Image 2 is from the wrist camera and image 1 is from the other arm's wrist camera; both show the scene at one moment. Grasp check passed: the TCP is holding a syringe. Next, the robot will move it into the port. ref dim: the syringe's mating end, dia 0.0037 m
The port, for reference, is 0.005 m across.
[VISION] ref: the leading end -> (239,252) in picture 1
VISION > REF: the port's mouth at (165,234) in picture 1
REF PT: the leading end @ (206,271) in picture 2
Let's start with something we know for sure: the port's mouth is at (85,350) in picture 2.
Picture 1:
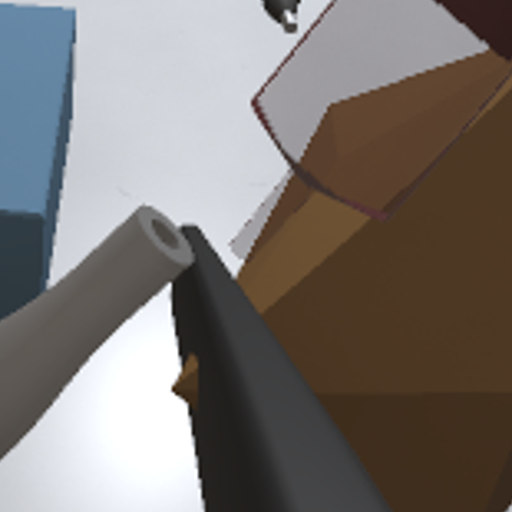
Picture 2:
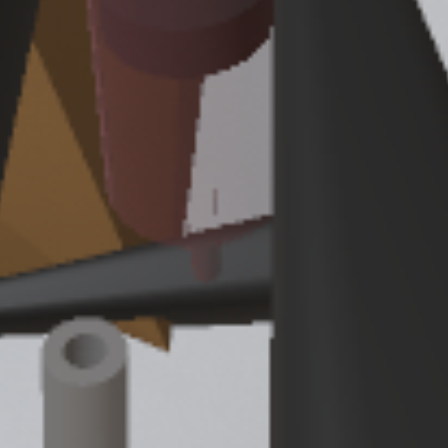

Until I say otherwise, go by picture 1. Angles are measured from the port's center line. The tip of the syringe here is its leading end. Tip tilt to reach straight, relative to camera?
2° away from the camera.
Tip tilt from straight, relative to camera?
2° toward the camera.
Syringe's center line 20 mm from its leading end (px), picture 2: (195,133)
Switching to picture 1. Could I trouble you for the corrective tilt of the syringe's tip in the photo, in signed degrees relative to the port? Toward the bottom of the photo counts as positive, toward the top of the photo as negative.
-6°
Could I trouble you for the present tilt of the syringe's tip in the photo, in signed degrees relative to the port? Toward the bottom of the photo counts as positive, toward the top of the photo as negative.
+6°
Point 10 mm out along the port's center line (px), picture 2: (84,279)
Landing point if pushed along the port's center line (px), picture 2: (204,339)
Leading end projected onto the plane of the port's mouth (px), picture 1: (181,304)
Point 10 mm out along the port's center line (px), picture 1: (221,182)
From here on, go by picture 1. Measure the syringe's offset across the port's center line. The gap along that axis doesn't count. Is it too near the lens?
Yes
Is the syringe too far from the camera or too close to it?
Too close to the camera, by 11 mm.
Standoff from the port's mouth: 10 mm
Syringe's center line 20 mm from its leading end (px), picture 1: (353,119)
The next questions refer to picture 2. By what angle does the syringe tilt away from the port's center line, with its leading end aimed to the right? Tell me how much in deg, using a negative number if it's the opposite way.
4
